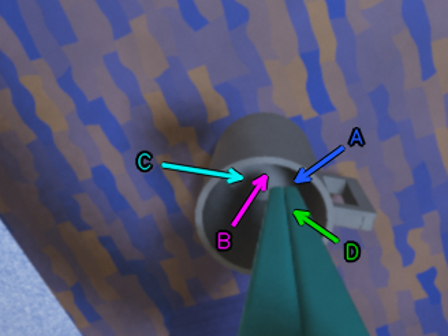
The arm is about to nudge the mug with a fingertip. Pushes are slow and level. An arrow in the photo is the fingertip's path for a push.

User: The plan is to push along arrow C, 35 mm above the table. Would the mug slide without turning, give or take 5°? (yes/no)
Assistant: yes
